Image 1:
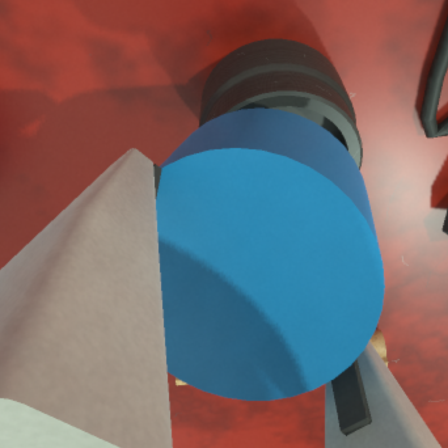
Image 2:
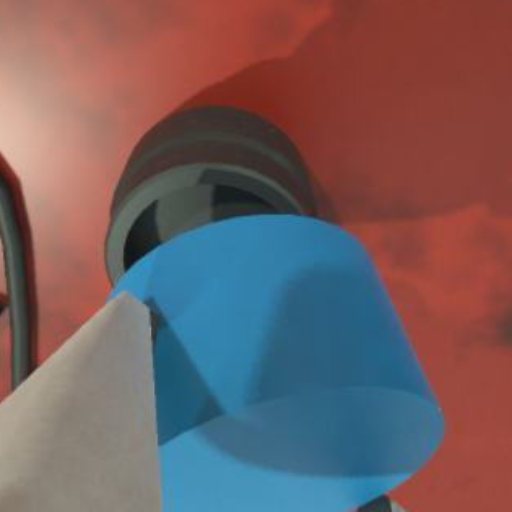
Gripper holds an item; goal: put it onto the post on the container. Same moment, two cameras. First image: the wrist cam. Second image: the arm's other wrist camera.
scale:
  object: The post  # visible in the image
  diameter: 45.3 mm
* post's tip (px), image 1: [283, 164]
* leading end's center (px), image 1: [263, 209]
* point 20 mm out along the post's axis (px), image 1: [291, 213]
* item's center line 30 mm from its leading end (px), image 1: [243, 276]
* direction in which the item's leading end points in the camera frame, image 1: [0.12, -0.21, 0.97]
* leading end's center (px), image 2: [244, 313]
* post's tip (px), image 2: [212, 264]
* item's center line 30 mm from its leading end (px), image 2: [282, 467]
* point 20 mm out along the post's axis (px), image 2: [208, 322]
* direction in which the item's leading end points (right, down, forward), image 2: [-0.24, -0.71, 0.66]
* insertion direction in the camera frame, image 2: [-0.07, -0.49, 0.87]
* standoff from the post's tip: 17.9 mm
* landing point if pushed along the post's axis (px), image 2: [244, 262]
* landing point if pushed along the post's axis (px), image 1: [258, 165]
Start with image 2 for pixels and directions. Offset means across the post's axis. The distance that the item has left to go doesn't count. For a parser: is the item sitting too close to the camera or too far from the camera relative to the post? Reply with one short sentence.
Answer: It is too close to the camera.
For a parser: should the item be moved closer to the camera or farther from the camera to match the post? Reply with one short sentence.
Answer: It should be moved farther from the camera.
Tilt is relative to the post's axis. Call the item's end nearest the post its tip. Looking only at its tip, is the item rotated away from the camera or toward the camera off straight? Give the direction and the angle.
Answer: Toward the camera, 16°
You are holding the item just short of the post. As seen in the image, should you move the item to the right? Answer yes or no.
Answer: No
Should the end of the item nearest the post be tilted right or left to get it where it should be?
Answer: right
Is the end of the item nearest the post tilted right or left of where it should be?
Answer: left
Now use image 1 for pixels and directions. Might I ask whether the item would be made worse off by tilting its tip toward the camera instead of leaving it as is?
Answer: No
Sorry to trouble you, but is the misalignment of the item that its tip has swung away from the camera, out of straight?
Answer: Yes
